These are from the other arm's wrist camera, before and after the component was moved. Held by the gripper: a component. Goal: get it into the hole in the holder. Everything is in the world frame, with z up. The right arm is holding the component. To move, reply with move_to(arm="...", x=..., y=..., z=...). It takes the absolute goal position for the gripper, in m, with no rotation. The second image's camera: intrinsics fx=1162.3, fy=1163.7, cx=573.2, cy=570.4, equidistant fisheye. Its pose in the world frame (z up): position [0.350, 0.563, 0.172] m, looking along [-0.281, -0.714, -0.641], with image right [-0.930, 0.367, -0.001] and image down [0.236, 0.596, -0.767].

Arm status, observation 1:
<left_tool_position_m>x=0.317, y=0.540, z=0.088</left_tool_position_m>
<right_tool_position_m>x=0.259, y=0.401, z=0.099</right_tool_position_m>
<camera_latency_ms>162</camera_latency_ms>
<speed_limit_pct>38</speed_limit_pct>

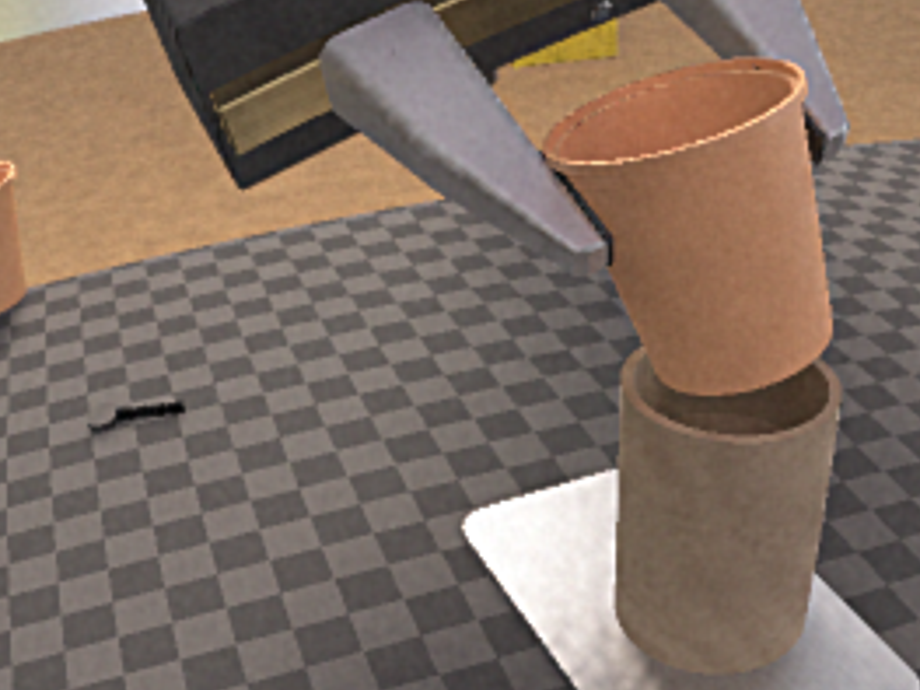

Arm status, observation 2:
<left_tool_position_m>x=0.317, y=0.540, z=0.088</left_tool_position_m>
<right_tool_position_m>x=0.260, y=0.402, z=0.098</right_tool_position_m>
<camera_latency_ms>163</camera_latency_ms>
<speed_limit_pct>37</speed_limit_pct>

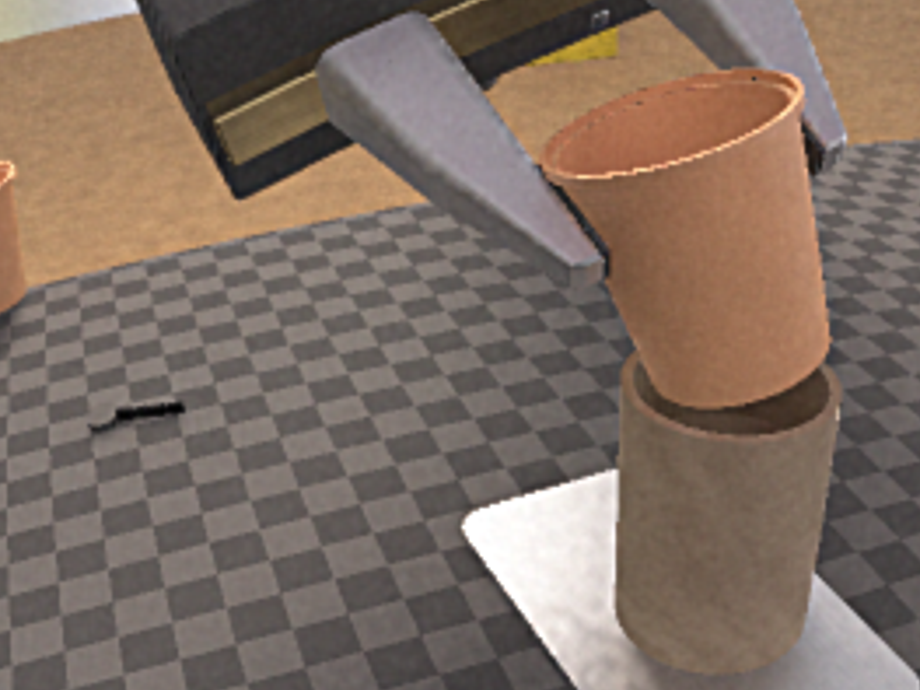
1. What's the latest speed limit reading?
37%
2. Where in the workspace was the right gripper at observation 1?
x=0.259, y=0.401, z=0.099
